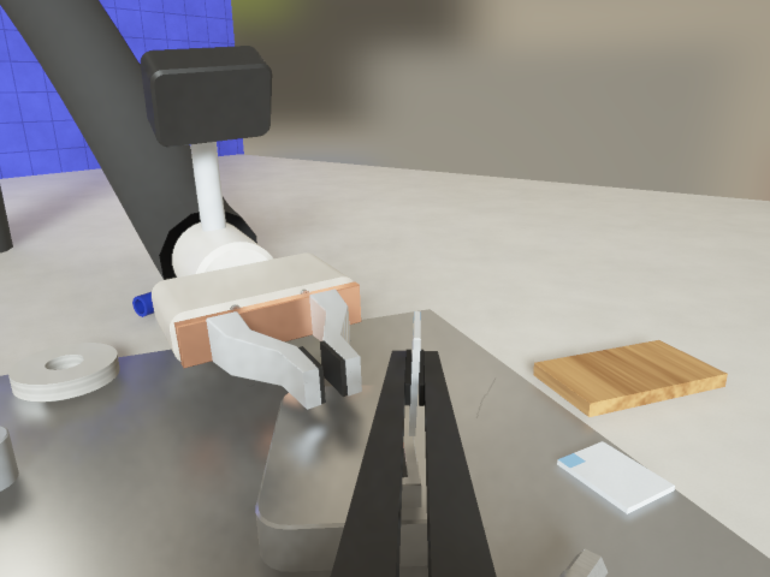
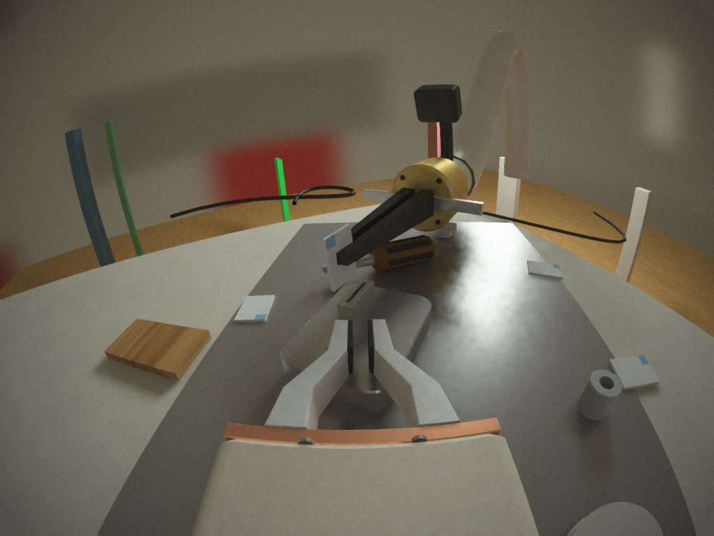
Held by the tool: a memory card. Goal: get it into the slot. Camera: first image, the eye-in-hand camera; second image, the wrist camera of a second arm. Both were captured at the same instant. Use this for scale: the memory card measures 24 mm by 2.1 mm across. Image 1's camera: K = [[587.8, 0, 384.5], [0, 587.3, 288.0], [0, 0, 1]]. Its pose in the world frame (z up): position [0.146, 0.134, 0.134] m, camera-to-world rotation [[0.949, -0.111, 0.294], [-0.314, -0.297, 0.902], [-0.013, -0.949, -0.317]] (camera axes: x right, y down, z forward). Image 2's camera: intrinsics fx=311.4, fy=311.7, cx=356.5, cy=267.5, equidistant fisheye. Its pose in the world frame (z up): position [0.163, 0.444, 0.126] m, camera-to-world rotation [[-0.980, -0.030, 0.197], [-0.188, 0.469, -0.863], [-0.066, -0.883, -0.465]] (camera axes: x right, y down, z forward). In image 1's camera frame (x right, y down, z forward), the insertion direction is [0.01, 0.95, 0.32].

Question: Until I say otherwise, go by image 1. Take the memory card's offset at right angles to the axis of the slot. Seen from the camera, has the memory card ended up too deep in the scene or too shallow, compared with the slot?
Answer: Too deep
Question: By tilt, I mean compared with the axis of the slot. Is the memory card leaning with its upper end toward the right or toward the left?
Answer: Its upper end is leaning toward the right.
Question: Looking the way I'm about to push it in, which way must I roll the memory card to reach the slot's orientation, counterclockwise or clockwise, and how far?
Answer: Counterclockwise, 6°.
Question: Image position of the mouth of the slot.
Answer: (400, 453)
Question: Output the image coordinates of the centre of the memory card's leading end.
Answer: (412, 416)
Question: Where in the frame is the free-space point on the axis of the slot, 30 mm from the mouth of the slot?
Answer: (400, 368)
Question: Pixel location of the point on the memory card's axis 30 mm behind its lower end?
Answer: (416, 330)
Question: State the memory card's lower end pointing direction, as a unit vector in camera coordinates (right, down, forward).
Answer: [-0.03, 0.96, 0.29]
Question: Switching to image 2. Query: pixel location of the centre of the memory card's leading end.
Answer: (344, 281)
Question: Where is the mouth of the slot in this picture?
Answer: (356, 291)
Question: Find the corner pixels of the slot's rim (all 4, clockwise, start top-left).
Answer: (363, 281), (366, 282), (348, 302), (345, 301)
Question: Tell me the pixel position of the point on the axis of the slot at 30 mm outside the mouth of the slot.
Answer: (352, 247)
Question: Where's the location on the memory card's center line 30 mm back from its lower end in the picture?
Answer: (337, 234)
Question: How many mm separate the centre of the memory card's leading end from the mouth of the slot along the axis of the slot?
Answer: 10 mm
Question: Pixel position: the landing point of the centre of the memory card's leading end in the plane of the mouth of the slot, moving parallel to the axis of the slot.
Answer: (346, 295)
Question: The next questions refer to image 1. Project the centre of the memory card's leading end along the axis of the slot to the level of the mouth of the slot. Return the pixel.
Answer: (412, 442)
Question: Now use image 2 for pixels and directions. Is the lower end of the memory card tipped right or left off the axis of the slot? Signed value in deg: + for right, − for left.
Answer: +3
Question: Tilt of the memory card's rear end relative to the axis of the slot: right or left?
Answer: left
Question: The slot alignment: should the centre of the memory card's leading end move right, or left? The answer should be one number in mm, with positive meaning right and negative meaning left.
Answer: +7
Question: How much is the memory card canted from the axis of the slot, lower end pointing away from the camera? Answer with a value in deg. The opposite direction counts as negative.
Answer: 0
